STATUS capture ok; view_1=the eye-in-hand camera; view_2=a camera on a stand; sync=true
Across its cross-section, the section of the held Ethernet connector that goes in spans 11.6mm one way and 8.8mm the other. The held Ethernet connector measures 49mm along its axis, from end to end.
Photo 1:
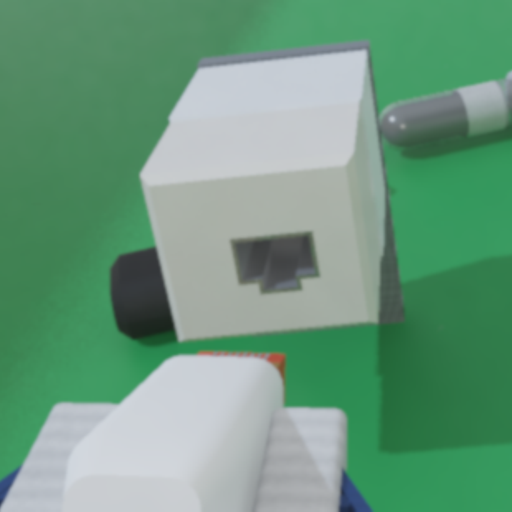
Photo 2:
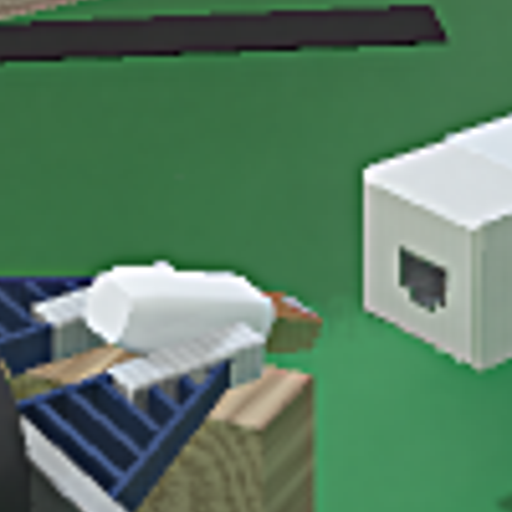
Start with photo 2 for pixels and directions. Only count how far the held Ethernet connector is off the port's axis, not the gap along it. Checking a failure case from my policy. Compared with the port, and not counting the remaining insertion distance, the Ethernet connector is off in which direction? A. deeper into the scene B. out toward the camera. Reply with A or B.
A
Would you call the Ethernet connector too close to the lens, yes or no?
No
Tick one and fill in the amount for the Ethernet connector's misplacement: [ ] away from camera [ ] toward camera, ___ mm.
Away from camera, 0.7 mm
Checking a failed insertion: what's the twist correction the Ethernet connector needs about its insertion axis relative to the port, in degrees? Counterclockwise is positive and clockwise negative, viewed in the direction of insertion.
8°
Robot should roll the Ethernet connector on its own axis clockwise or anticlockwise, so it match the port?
anticlockwise
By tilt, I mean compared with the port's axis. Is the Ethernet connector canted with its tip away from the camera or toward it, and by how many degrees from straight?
Tip away from the camera, 13°
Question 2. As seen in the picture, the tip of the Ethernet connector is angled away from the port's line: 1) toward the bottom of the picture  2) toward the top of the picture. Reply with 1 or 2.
1
